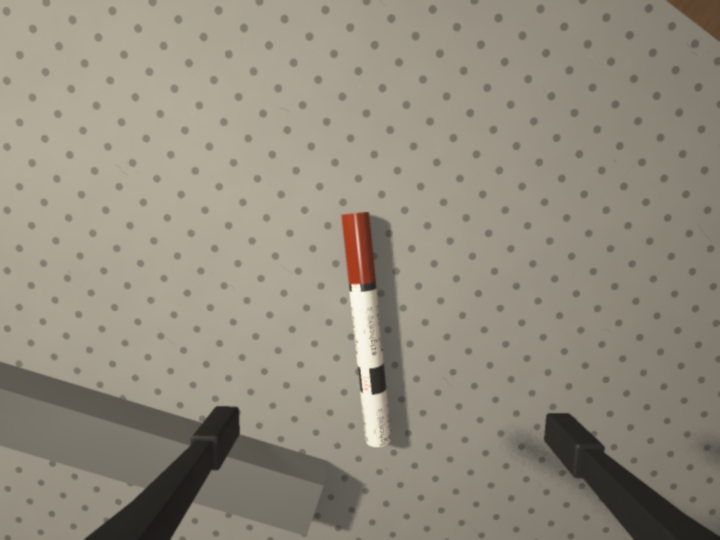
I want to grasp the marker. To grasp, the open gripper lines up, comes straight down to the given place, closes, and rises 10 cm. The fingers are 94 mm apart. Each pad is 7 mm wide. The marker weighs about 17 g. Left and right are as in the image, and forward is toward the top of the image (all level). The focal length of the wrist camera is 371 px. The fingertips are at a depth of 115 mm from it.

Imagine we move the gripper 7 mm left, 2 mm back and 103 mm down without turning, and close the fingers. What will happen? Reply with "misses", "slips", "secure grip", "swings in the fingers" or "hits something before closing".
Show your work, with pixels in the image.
Open fingertips: [286, 330] and [447, 333]
Their height above the table: 14 mm
Way in: clear.
The fingers overlap it by 3 mm from their tips.
They meet a corner or a slope.
That's too steep for friction to hold.
Answer: slips
